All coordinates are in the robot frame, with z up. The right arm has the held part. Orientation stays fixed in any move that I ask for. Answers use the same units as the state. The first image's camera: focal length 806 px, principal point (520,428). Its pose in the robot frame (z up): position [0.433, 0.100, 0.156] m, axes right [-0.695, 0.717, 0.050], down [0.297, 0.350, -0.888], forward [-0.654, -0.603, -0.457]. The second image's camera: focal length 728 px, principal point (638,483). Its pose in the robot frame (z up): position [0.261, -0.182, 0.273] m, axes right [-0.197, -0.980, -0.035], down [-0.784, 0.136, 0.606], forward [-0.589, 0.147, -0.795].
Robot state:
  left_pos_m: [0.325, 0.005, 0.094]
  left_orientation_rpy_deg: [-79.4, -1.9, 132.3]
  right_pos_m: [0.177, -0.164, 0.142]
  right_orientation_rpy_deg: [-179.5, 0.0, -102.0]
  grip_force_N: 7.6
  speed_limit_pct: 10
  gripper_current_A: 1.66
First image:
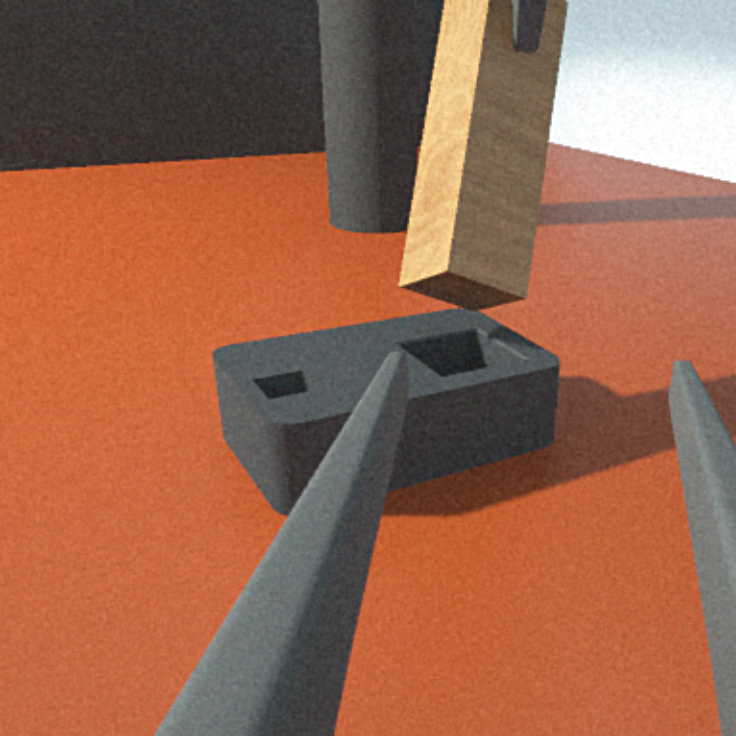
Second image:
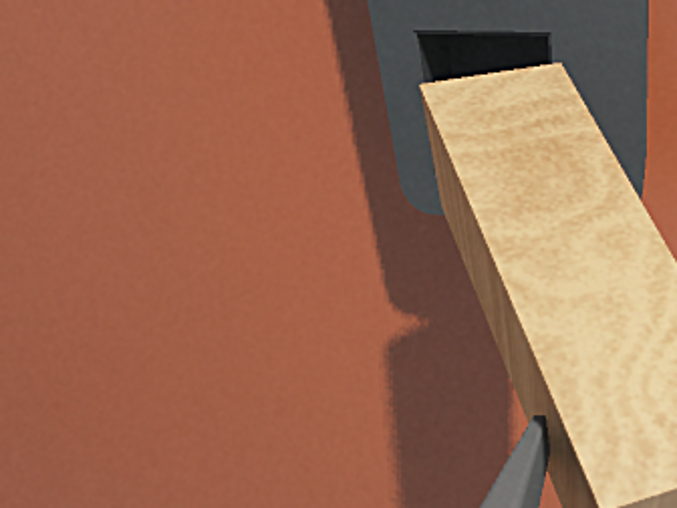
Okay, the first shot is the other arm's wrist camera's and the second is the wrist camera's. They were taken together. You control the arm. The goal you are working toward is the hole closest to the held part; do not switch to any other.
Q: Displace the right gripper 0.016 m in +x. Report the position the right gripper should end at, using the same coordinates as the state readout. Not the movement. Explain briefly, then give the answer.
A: Now at [0.177, -0.164, 0.142]
Move by [0.016, 0.000, 0.000]
x: 0.177 + 0.016 = 0.193
y: -0.164 + 0.000 = -0.164
z: 0.142 + 0.000 = 0.142
So: [0.193, -0.164, 0.142]
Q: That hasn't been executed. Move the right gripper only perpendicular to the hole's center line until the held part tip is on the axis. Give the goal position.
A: [0.182, -0.159, 0.142]
